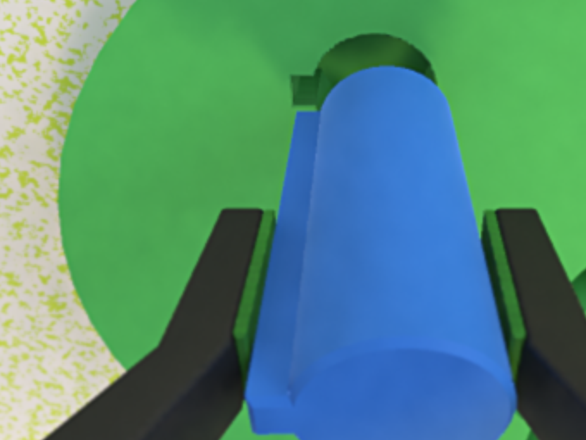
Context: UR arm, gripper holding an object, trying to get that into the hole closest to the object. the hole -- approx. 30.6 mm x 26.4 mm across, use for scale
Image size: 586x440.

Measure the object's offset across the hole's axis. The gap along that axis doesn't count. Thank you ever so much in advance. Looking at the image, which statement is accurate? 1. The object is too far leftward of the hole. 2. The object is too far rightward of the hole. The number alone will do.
2
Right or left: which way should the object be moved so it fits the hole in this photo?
left
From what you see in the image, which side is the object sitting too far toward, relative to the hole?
The right
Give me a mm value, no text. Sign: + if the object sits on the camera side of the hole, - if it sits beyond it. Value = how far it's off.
-1.0
